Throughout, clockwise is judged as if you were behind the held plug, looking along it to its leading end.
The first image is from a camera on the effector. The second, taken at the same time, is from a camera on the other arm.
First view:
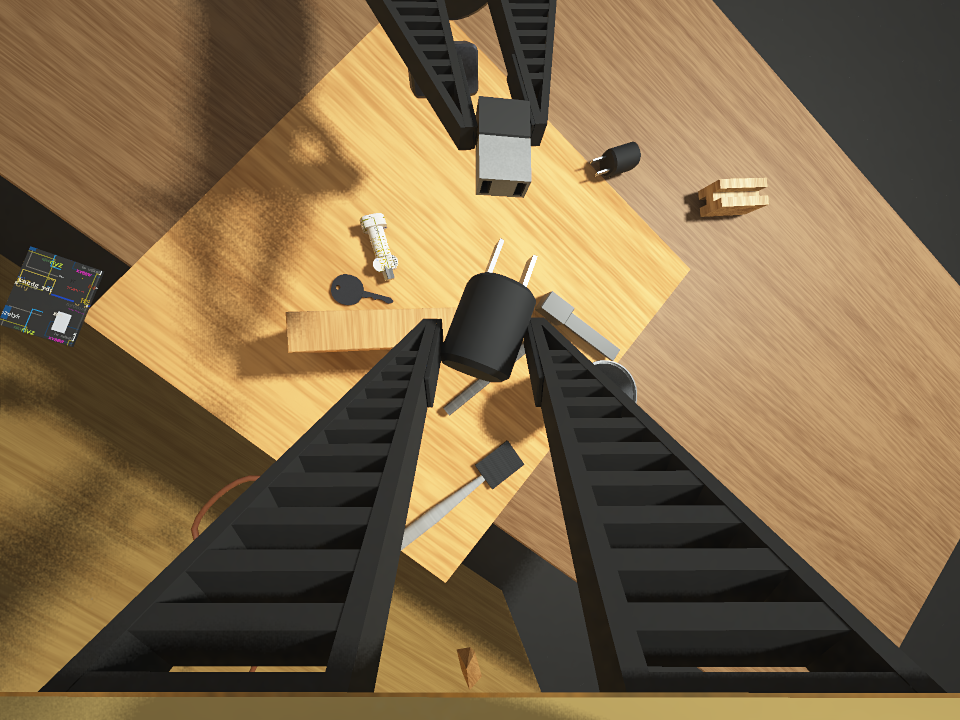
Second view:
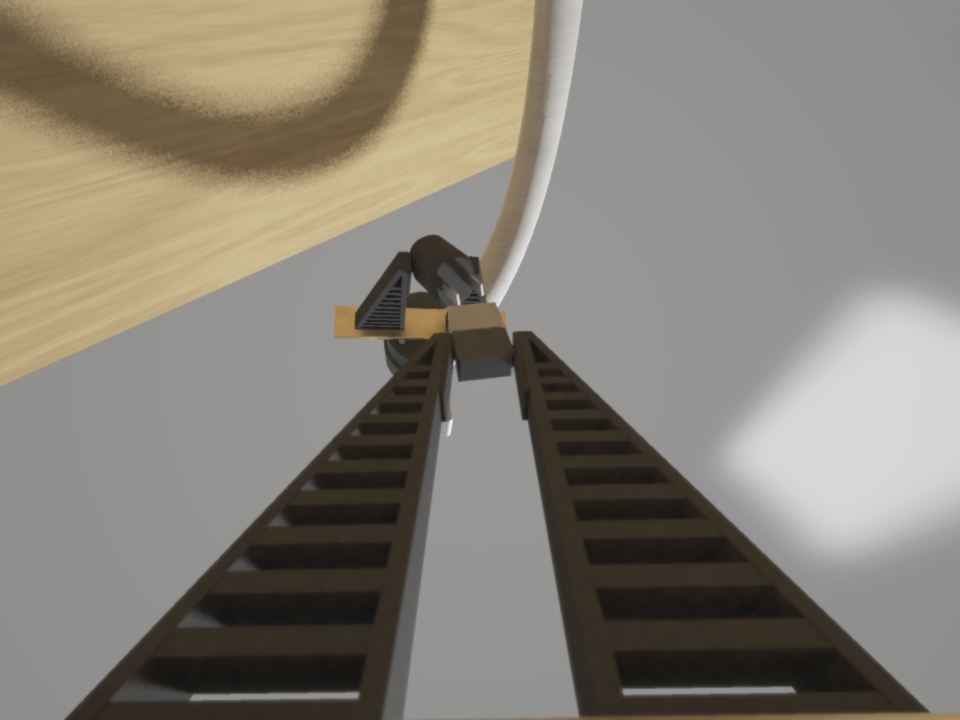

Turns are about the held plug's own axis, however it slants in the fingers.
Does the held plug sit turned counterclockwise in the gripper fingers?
No
